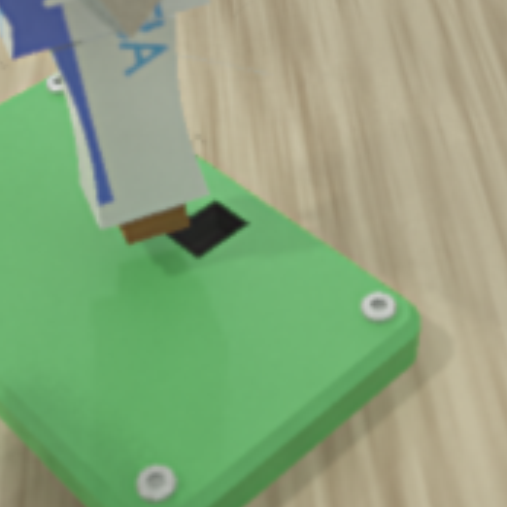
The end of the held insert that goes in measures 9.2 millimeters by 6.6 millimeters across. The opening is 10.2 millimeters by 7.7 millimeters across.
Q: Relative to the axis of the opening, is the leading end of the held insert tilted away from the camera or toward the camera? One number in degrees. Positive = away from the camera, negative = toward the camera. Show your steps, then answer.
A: If it were straight, the held insert would be seen about 47° from end-on
It's seen about 53° from end-on
Its top leans 53 - 47 = 6° away from the camera, so its leading end points toward the camera
=> -6
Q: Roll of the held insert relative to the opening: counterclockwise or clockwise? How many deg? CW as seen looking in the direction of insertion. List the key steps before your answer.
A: Across its leading end, its midline runs from [122, 233] to [181, 213]
Matched to the opening, that would run from [128, 239] to [175, 208]
So it's rolled about 22° clockwise
=> 22° clockwise
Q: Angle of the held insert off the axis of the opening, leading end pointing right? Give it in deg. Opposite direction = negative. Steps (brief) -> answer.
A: Leading end at [152, 223]
30 mm back along its center line: [106, 32]
If it were straight, that would be at [124, 44]
The difference has a component of 16.5 px left
At about 8.28 px/mm, that's 16.5 / 8.28 = 2.0 mm
Its top leans asin(2.0 / 30) = 4° that way, so its leading end points right
=> 4
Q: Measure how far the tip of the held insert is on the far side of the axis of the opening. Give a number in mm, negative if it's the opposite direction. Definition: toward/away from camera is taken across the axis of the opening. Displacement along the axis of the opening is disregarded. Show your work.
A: Leading end at [152, 223], opening at [206, 228]
Gap along the axis ≈ 3.8 mm
Pushed straight in, it lands at [155, 242]
Its miss has a component of 7.4 px toward the camera
Scale that way ≈ 4.85 px/mm
Offset = 7.4 / 4.85 = 1.5 mm
=> -1.5
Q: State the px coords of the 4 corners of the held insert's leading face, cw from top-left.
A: [117, 220], [175, 202], [188, 226], [128, 245]
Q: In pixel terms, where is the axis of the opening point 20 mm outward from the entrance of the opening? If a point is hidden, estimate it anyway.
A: [195, 119]
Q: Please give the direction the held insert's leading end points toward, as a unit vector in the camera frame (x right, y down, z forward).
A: [0.12, 0.74, 0.67]
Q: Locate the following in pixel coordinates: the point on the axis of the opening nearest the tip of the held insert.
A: [204, 209]
